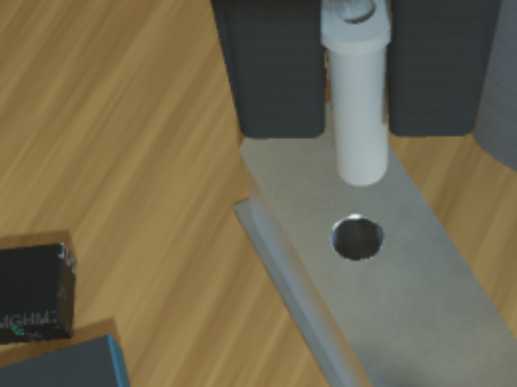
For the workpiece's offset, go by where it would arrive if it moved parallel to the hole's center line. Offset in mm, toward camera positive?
10.9 mm
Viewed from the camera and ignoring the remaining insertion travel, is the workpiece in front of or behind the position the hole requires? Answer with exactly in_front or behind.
in_front
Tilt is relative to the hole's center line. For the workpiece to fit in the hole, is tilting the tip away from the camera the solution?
No
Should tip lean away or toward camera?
toward
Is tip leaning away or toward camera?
away
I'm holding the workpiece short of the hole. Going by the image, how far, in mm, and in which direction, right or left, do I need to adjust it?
0.8 mm, left
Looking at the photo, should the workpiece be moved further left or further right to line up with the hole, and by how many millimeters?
Further left, 0.8 mm
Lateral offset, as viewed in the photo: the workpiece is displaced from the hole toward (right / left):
Right
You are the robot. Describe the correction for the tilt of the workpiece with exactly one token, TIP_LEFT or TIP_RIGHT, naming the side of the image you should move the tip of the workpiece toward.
TIP_LEFT
